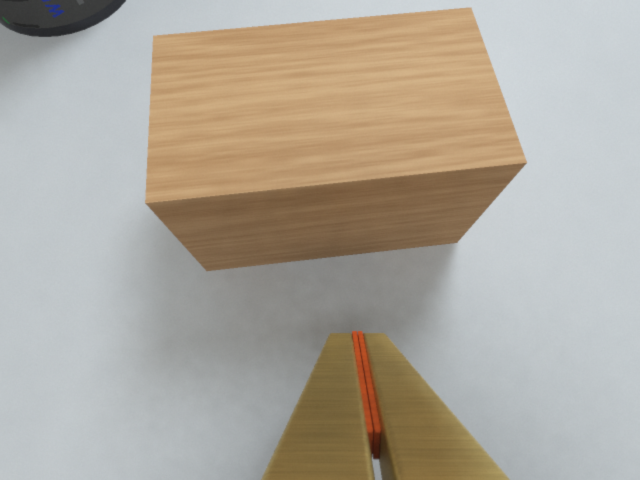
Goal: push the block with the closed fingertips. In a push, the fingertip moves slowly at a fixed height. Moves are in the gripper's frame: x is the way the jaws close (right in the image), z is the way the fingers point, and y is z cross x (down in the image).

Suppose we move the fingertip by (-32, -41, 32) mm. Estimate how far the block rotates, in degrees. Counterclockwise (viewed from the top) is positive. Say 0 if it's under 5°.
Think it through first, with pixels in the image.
The push goes from (356, 341) to (253, 180).
In the image, it goes mostly up.
The center of mass is at (325, 152).
The push's line passes left of the center of mass.
Pushing up, left of the center of mass, turns it clockwise.
Answer: -23

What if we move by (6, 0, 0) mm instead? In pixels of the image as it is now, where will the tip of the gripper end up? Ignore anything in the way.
(378, 341)
